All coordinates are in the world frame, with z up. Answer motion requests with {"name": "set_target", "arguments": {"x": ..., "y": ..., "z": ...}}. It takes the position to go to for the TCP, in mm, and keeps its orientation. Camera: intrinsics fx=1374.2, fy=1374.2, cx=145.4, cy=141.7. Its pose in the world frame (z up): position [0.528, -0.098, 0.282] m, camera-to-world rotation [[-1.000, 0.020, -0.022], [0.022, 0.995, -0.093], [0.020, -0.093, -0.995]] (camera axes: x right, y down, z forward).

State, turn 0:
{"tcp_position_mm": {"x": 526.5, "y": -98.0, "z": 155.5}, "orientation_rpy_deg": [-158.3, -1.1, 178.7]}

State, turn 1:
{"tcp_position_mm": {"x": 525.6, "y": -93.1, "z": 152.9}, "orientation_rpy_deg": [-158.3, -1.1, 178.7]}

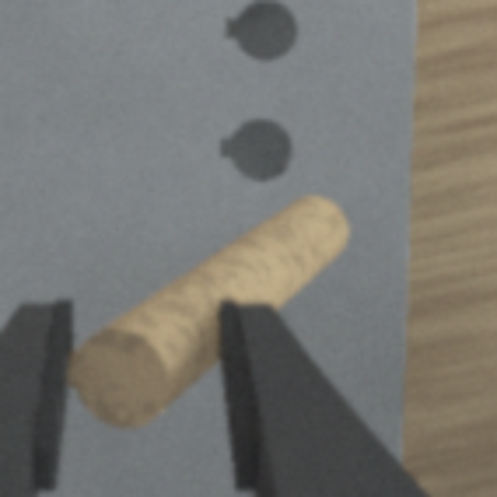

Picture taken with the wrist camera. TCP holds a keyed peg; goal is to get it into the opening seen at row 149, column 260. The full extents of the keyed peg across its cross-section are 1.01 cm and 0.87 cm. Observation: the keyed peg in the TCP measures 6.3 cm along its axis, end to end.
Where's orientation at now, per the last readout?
[-158.3, -1.1, 178.7]

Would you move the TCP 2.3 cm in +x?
{"name": "set_target", "arguments": {"x": 548.6, "y": -93.1, "z": 152.9}}

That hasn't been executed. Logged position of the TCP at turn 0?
{"x": 526.5, "y": -98.0, "z": 155.5}
